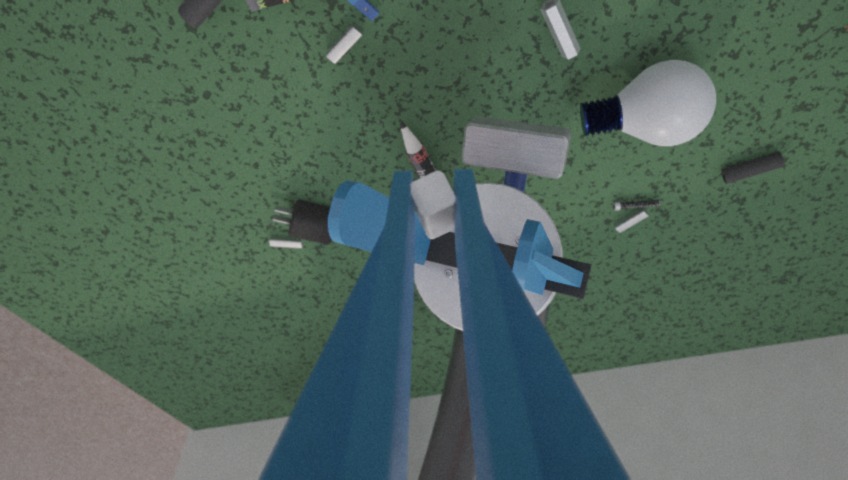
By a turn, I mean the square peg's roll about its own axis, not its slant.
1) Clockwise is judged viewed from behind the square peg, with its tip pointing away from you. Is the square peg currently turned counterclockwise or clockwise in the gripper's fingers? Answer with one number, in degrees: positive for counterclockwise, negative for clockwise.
24

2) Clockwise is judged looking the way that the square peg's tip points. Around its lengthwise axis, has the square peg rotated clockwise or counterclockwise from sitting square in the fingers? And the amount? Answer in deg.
counterclockwise, 24°

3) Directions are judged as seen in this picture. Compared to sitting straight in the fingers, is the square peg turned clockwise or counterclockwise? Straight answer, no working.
counterclockwise

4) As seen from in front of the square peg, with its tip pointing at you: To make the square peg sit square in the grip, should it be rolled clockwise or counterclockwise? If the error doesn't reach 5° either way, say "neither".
counterclockwise
